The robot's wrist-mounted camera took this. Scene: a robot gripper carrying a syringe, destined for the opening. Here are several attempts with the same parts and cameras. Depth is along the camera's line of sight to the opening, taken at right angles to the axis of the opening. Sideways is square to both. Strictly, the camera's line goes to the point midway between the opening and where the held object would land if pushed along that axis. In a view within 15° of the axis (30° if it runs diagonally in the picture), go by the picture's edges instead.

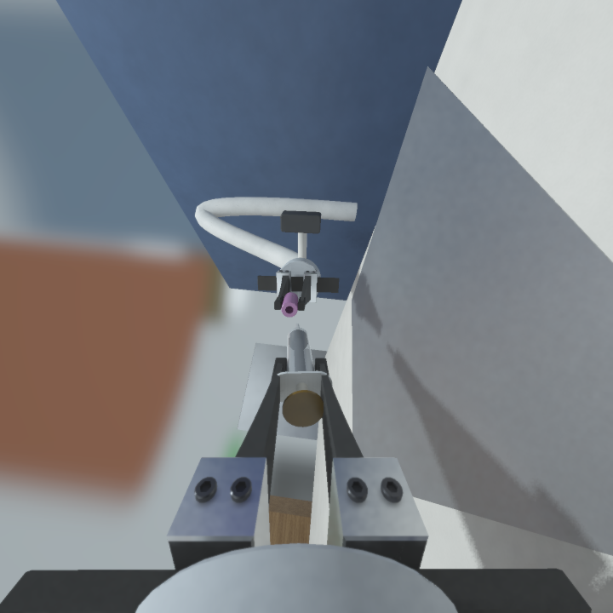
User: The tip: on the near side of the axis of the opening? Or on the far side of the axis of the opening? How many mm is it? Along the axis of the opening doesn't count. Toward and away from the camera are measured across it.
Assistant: 4.5 mm to the far side
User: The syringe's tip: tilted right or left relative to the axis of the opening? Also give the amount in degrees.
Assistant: 3 degrees left
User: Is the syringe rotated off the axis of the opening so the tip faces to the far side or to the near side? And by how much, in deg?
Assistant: 1 degree to the far side
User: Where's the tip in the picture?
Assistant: x=296, y=325
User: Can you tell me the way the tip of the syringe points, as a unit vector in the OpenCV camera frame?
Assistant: [-0.06, -0.29, 0.96]

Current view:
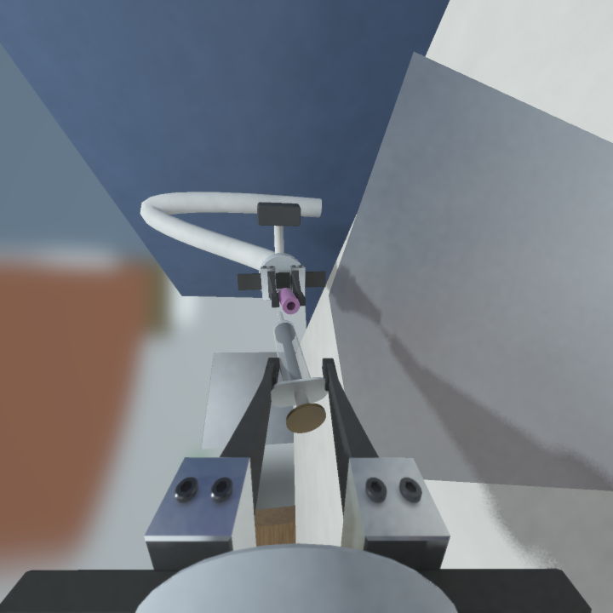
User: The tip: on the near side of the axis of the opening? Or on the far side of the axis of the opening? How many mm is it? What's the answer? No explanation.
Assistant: 0.3 mm to the far side
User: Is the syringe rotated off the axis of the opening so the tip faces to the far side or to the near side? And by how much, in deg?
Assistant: 11 degrees to the near side
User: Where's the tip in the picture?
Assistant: x=279, y=313
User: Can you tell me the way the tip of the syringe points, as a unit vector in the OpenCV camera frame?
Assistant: [-0.22, -0.46, 0.86]
